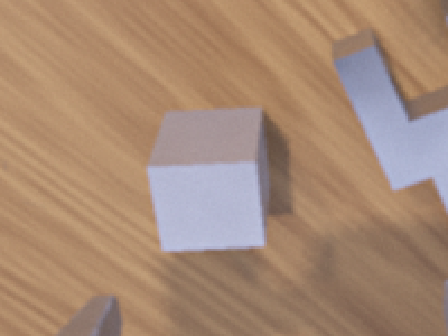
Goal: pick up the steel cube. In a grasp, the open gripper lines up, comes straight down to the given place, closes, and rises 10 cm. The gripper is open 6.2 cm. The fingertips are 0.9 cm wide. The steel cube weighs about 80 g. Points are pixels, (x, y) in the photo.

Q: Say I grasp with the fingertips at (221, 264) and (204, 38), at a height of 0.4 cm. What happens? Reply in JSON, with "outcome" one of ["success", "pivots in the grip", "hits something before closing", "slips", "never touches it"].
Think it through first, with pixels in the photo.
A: Way in: clear.
The fingers overlap it by 1.8 cm from their tips.
Width at the pads: 2.2 cm
Once gripped, the pads press on it head-on.
Weight: about 80 g
Center of mass: (213, 176), 0.1 cm horizontally from the middle of where it's gripped
The pads can hold that.
Answer: {"outcome": "success"}
